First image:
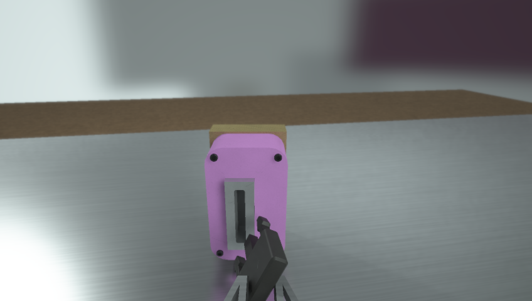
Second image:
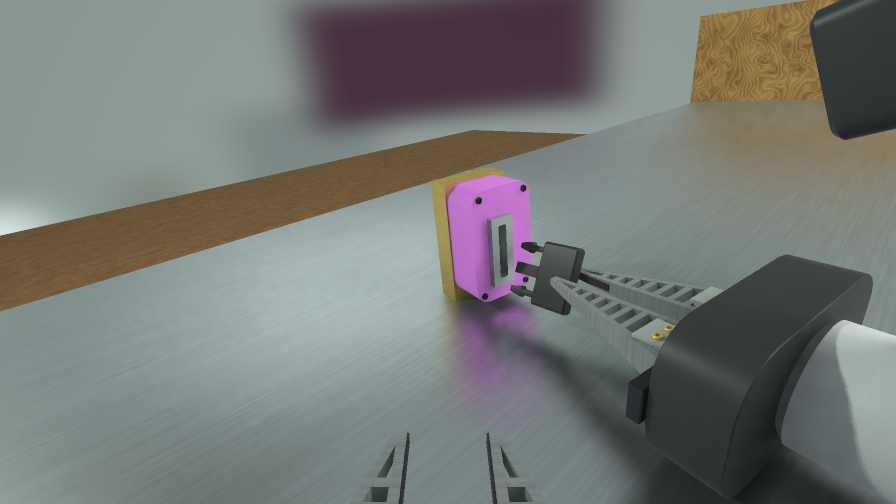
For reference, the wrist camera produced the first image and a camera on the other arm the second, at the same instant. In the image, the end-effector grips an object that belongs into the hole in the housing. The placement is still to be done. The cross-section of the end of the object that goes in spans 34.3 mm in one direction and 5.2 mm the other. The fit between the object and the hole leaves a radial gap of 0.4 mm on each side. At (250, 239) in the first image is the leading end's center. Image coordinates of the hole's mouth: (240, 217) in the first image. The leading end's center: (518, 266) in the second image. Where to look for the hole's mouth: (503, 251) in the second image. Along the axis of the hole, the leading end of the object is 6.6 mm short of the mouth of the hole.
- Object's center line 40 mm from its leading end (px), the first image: (260, 294)
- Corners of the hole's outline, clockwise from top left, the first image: (233, 190), (244, 190), (246, 242), (235, 242)
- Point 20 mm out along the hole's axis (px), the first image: (237, 240)
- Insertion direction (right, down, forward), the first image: [0.00, -0.36, 0.93]
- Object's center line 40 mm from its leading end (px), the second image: (574, 282)
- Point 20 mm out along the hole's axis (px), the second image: (525, 261)
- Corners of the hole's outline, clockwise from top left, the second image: (498, 226), (505, 223), (508, 275), (500, 278)
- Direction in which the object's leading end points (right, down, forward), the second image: [-0.65, -0.19, 0.74]
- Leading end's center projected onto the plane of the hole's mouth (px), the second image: (511, 263)
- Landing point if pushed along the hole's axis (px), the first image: (251, 232)

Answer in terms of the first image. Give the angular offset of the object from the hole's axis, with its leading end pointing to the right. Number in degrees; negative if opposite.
-7.9

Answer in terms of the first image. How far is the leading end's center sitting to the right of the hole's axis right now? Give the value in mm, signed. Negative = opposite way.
+7

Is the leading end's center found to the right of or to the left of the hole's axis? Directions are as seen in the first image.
Right

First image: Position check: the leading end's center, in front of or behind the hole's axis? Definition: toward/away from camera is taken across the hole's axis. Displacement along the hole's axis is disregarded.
Behind

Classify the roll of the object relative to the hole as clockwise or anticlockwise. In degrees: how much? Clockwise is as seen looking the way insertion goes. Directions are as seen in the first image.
Clockwise, 27.4 deg

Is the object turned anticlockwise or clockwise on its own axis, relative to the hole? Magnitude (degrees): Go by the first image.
Clockwise, 27.4 deg

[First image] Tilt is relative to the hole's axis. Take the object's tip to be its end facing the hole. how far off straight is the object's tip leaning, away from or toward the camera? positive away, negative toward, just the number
+3.8°

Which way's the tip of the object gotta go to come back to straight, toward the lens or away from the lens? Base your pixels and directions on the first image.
Toward

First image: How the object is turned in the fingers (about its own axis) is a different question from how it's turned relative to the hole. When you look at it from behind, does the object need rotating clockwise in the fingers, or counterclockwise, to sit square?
counterclockwise

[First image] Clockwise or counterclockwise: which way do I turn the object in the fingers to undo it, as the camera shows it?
counterclockwise

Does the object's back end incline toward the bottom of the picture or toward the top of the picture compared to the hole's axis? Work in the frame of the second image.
Up

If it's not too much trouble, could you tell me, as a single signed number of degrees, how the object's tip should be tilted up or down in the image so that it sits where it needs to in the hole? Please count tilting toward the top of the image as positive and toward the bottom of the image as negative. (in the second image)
+7.3°
